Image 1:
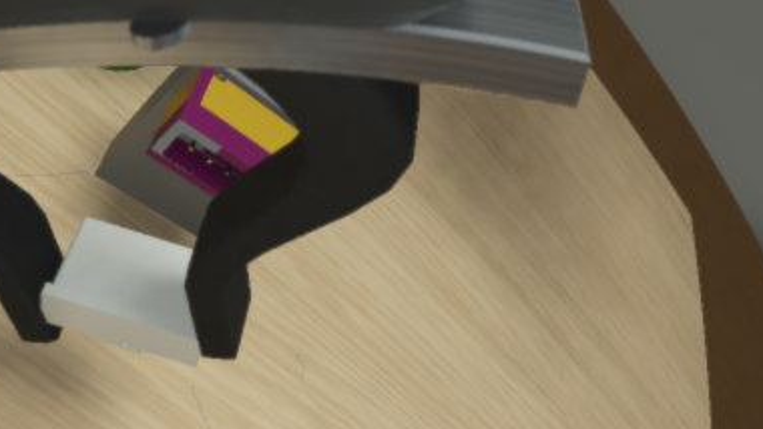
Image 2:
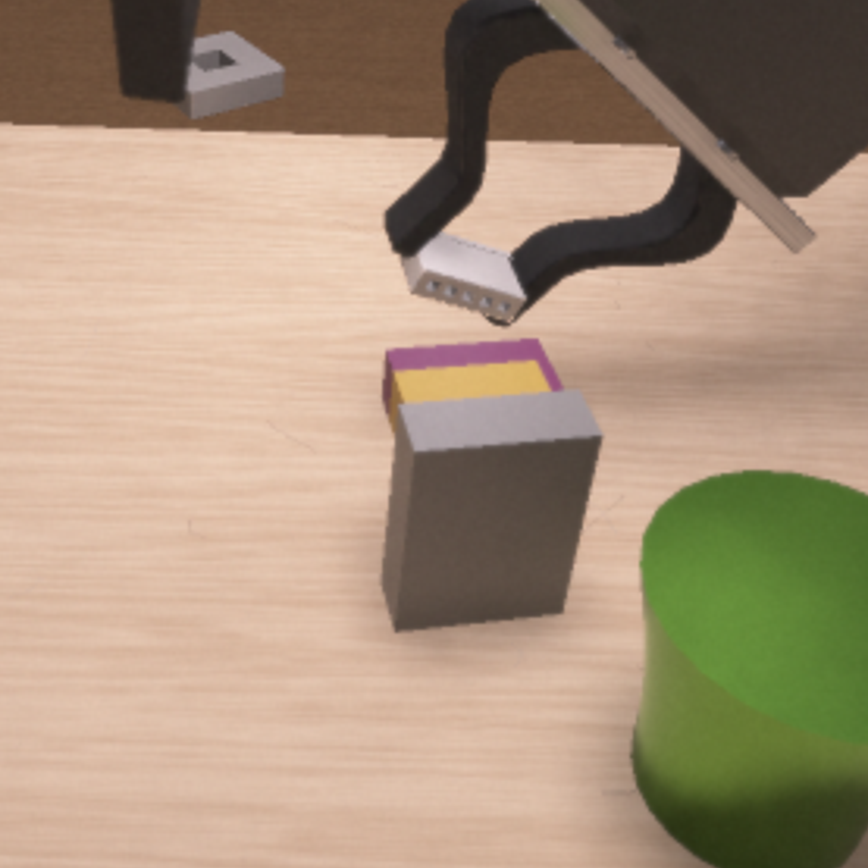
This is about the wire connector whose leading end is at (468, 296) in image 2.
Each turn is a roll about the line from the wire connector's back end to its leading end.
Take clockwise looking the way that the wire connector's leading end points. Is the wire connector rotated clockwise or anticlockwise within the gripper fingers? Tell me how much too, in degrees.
20° clockwise
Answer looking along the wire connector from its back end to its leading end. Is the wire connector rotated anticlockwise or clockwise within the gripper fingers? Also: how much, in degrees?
20° clockwise
